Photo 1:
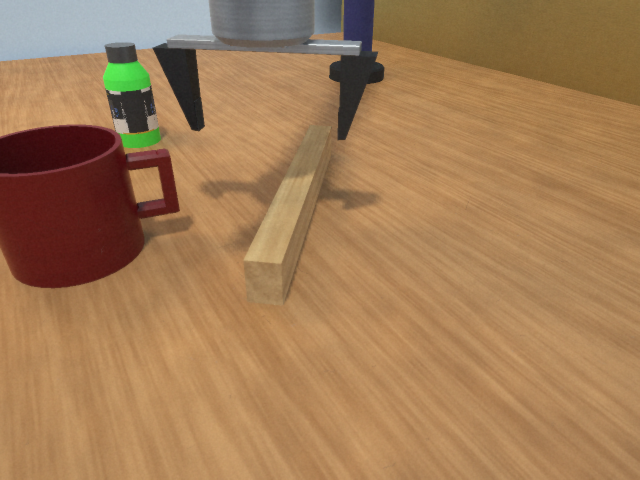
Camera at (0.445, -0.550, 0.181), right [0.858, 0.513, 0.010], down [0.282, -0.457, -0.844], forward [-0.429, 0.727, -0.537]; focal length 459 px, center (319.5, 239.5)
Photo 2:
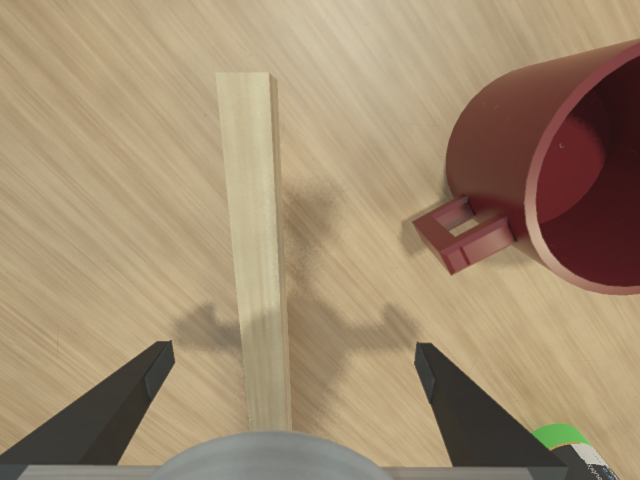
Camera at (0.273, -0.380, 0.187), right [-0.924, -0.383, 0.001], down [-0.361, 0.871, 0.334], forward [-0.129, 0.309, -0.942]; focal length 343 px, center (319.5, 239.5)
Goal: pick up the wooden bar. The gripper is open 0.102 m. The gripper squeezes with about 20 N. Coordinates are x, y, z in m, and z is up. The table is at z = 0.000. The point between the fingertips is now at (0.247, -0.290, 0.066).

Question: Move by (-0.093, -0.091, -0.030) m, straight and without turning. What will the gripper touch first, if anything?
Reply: The mug

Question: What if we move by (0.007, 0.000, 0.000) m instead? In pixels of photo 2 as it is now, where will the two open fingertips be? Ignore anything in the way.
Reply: (157, 345) and (400, 347)

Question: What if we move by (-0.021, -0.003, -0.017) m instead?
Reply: (232, 338) and (447, 339)

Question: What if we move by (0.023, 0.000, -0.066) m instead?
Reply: (179, 267) and (351, 268)

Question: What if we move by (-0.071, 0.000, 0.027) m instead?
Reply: (329, 457) and (600, 458)
